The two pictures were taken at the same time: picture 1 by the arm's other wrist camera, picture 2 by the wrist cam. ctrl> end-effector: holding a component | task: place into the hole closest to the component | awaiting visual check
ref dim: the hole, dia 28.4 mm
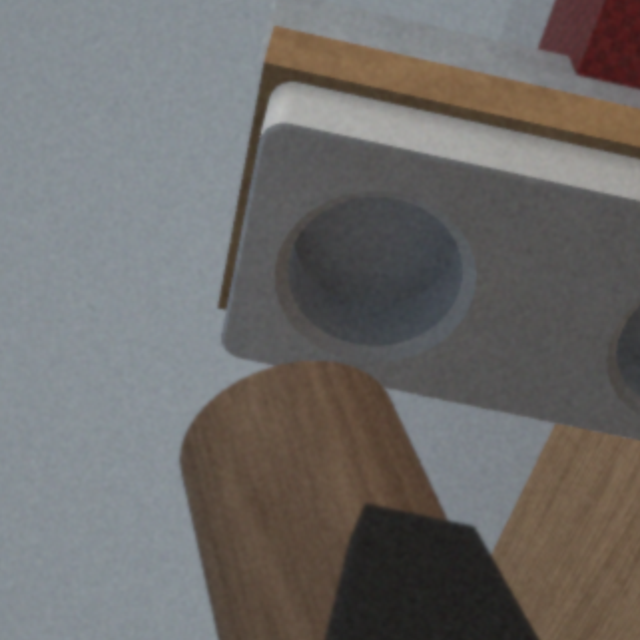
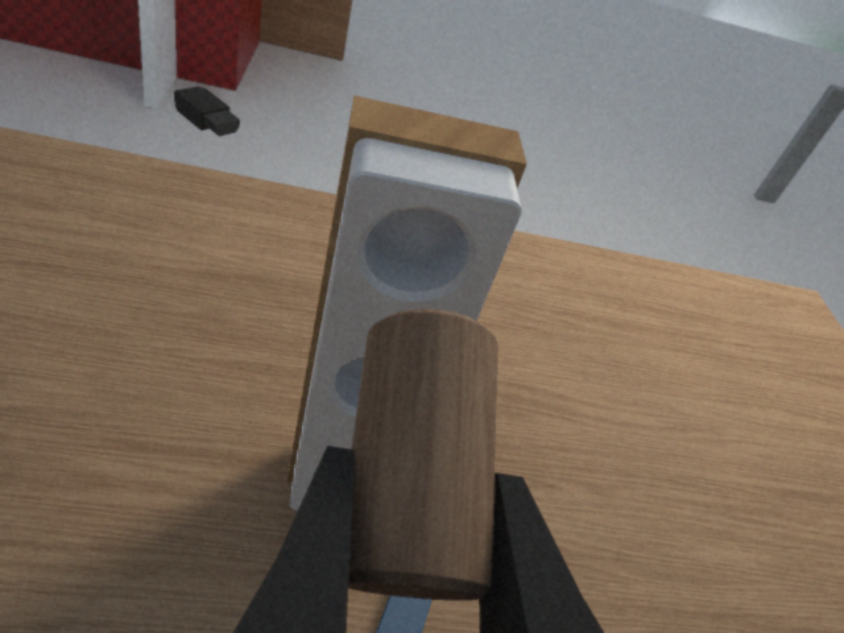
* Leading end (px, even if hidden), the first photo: (286, 435)
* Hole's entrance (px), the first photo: (374, 281)
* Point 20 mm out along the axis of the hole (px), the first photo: (373, 355)
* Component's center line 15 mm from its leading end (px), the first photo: (318, 527)
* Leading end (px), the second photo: (432, 336)
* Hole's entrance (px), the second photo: (416, 257)
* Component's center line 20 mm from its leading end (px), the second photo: (425, 427)
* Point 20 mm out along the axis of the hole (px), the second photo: (418, 307)
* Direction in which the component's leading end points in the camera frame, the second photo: [0.08, -0.88, 0.47]
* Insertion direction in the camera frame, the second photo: [-0.02, -0.69, 0.73]
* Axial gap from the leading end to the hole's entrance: 40.9 mm
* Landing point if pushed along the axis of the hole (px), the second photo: (427, 223)
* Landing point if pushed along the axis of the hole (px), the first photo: (306, 266)
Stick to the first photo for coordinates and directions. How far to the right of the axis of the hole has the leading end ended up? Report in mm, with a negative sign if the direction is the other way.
-11.0
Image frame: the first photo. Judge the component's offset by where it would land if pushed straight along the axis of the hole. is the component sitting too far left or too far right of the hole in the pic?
too far left
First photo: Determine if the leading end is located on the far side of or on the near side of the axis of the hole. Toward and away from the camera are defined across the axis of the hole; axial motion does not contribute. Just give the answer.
Near side
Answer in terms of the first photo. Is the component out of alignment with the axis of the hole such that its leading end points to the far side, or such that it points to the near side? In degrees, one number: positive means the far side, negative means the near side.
-5
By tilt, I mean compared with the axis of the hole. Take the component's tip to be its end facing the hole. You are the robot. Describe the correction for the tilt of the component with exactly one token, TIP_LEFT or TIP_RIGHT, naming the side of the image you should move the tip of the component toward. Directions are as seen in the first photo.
TIP_RIGHT
